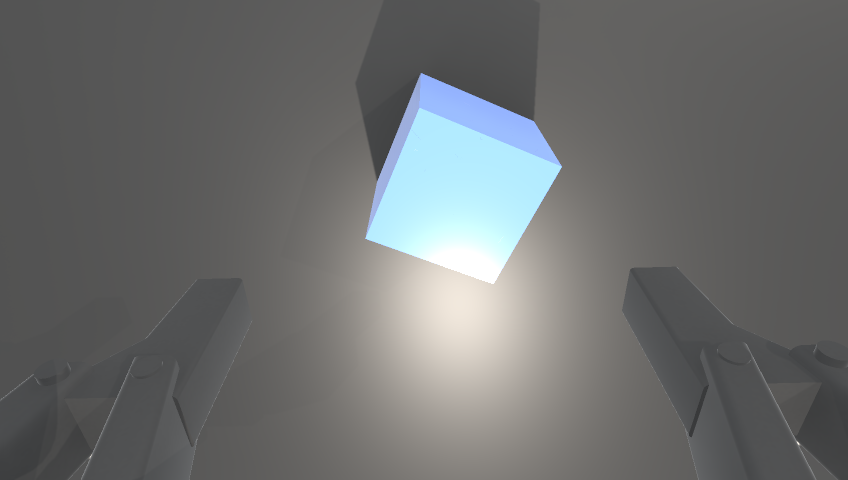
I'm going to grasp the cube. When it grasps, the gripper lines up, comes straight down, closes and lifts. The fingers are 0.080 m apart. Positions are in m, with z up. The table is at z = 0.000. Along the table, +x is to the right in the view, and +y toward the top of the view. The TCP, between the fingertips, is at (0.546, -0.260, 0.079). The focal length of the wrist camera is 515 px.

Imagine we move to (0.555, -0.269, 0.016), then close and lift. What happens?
It's held firmly, and lifts cleanly.

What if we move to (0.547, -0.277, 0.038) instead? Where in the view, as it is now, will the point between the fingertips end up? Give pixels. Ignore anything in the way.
(435, 262)

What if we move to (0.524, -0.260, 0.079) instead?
(333, 295)
